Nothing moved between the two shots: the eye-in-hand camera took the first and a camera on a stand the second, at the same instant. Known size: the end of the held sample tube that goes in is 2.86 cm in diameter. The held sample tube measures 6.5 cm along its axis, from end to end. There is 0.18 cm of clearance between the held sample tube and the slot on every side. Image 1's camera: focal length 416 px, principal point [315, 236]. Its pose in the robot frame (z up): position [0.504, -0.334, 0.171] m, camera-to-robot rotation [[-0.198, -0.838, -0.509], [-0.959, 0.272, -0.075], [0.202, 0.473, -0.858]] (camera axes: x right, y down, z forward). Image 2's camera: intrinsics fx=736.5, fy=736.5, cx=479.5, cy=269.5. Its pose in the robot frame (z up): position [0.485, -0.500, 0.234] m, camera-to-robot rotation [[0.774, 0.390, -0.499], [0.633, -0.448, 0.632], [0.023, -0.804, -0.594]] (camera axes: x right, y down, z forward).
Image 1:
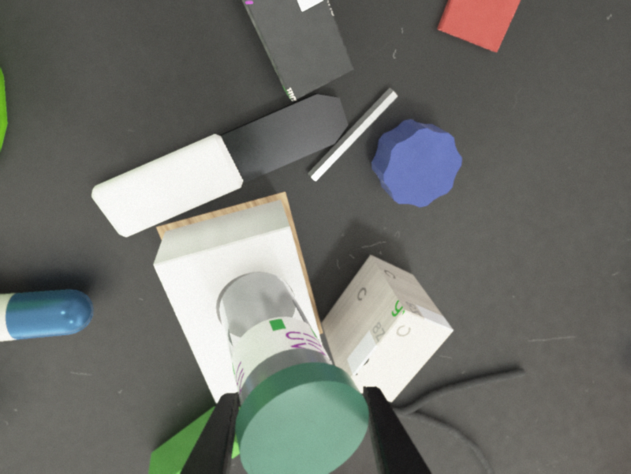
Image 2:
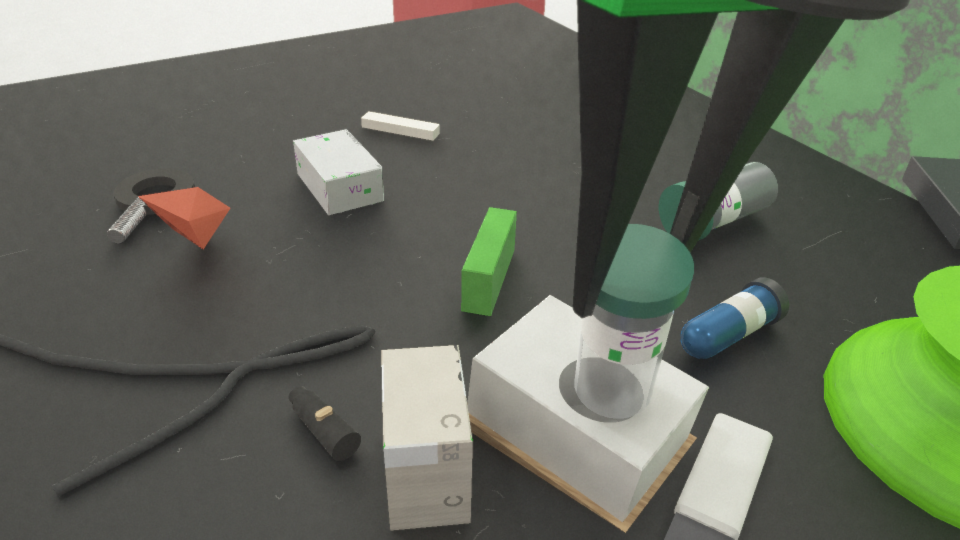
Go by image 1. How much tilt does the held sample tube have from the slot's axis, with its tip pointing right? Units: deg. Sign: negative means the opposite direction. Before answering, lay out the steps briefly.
Tip at [256, 304]
50 mm back along its center line: [291, 394]
If it were straight, that would be at [267, 401]
The difference has a component of 25.2 px right
At about 3.56 px/mm, that's 25.2 / 3.56 = 7.1 mm
Its back end leans asin(7.1 / 50) = 8° that way, so its tip points left
Answer: -8
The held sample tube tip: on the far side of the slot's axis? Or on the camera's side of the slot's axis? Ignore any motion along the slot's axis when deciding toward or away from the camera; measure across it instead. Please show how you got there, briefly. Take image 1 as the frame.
Image 1: tip at [256, 304], slot at [256, 306]
Image 2: tip at [613, 387], slot at [601, 388]
Let g be the gap along the axis, d the offset away from image 1's camera, and s the offset to the right in image 1
s ≈ 0.2 mm
In image 1 it looks -1.1 mm out along the axis: 0.55 g + 0.84 d = -1.1
In image 2 it looks 4.0 mm across the axis (right is positive): -0.85 d - 0.52 s = 4.0
Solving: g = 5.4 mm, d = -4.8 mm
Answer: Camera's side
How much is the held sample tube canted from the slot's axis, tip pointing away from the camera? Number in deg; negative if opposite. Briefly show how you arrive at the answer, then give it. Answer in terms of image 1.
If it were straight, the held sample tube would be seen about 33° from end-on
It's seen about 33° from end-on
Its back end leans 33 - 33 = 0°
Answer: 0
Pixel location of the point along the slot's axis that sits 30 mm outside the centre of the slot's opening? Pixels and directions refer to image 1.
[261, 355]
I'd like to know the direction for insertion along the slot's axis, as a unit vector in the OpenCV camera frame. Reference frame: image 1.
[-0.18, -0.40, 0.90]
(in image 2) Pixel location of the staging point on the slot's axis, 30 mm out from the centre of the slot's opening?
[617, 331]
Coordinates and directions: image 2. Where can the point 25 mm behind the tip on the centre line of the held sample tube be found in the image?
[621, 343]
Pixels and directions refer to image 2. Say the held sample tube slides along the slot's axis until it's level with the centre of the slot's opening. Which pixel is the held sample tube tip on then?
[610, 396]
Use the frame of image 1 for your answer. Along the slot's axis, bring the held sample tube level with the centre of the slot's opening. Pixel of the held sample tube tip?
[255, 296]
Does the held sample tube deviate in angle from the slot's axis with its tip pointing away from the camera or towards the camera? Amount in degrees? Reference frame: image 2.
7° away
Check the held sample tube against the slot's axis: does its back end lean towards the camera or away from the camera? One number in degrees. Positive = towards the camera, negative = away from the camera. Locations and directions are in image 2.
7
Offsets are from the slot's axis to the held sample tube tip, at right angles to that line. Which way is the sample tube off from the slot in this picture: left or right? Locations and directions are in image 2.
right
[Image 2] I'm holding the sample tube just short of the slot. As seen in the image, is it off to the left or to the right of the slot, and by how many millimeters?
To the right, 4.0 mm
